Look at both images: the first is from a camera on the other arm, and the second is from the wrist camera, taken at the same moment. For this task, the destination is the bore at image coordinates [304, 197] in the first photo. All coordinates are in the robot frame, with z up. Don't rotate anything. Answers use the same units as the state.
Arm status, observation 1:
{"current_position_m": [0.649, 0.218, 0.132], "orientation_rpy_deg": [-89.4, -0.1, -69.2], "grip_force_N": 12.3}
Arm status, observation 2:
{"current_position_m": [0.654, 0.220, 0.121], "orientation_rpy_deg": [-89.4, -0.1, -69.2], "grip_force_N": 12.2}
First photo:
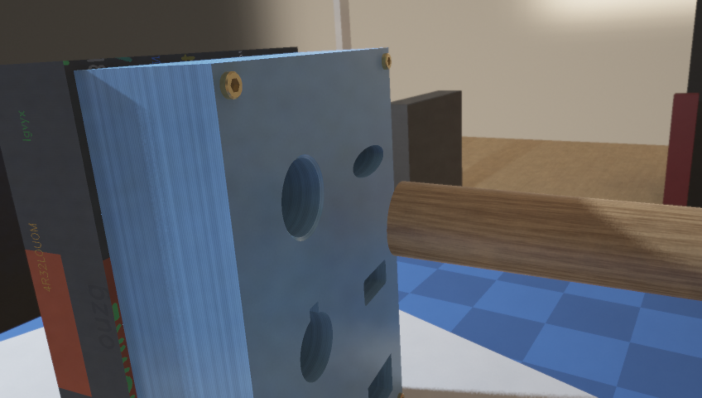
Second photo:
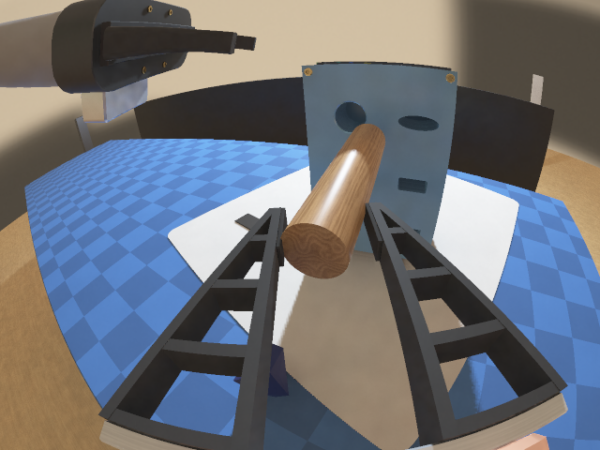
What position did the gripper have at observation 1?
[0.649, 0.218, 0.132]
